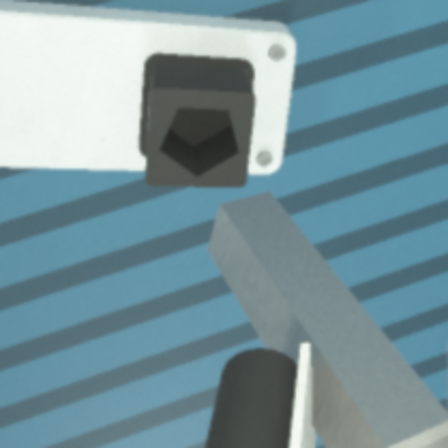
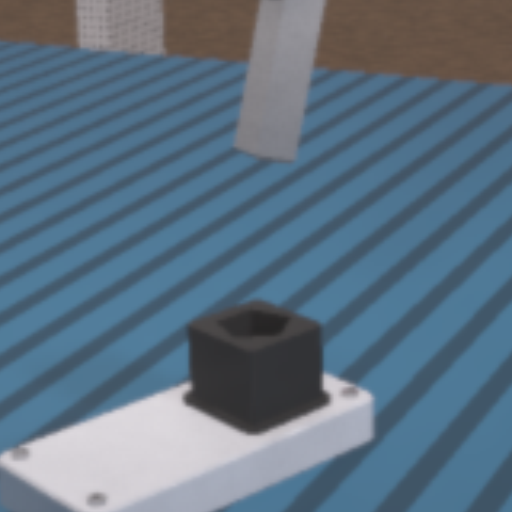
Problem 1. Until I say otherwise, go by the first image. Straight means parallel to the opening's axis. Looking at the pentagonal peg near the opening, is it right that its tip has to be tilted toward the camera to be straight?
No

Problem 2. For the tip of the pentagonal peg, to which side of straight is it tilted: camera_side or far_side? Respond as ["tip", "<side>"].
["tip", "camera_side"]

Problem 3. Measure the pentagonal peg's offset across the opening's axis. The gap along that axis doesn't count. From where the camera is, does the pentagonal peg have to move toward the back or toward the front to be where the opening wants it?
front

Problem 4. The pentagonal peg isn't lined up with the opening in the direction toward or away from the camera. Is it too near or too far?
Too far

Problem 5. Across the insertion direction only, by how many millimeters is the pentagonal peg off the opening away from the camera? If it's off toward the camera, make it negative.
+1 mm

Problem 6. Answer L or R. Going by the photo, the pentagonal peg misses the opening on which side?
R

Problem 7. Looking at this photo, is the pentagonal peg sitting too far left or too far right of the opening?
It's sitting too far right.

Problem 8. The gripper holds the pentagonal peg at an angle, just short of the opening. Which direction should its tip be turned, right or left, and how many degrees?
Right, 14.1 degrees

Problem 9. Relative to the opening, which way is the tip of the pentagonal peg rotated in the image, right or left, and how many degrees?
Left, 14.1 degrees

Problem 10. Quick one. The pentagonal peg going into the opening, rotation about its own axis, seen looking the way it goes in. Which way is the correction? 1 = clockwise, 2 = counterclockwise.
1

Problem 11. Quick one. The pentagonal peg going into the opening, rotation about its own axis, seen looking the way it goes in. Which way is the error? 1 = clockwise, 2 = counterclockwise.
2

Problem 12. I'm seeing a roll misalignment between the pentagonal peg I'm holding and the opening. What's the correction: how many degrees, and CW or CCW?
9.5° CW
